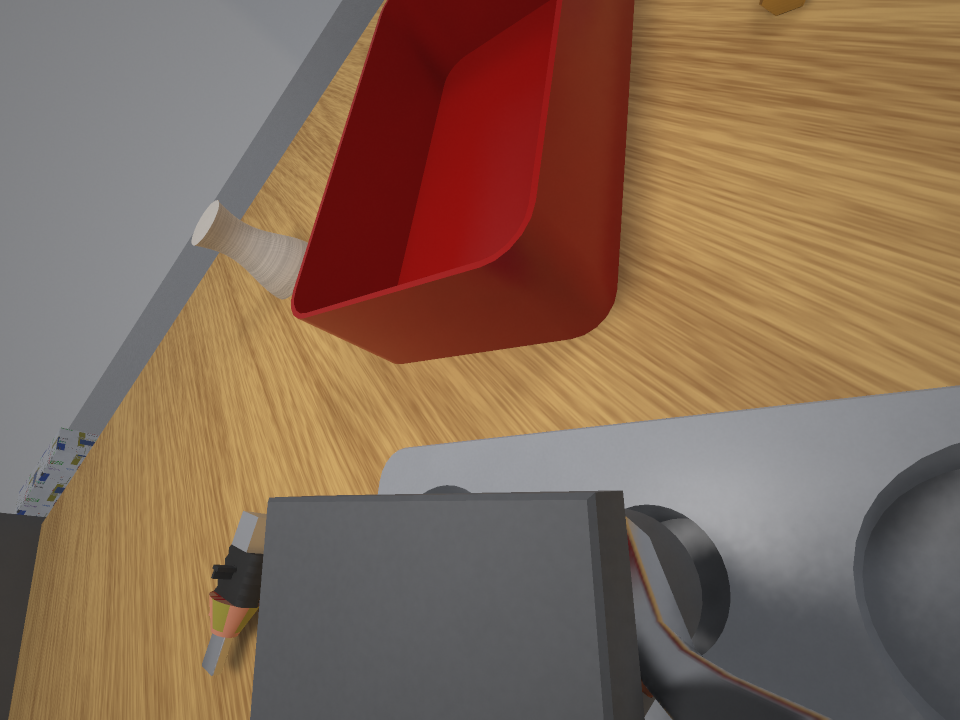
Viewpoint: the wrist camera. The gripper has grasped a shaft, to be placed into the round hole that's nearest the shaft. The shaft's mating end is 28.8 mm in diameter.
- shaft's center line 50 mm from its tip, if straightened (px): [470, 569]
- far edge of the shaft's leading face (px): [569, 578]
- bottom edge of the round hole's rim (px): [655, 664]
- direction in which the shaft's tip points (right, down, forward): [0.53, 0.20, 0.83]
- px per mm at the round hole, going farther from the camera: 4.6
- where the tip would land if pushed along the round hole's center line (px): [646, 583]
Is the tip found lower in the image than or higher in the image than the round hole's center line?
lower
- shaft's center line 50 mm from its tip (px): [508, 657]
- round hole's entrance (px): [650, 580]
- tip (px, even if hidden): [626, 581]
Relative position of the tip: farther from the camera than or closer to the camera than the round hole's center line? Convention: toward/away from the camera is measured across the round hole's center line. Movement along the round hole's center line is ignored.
farther
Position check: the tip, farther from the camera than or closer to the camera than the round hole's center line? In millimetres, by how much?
farther, 1.0 mm
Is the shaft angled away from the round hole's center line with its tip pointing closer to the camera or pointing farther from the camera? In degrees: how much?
farther, 7°
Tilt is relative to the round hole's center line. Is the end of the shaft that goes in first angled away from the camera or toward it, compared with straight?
away
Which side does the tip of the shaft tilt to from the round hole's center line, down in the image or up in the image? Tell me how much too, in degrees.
up, 10°
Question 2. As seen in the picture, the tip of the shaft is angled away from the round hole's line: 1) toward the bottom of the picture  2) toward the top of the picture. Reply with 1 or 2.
2
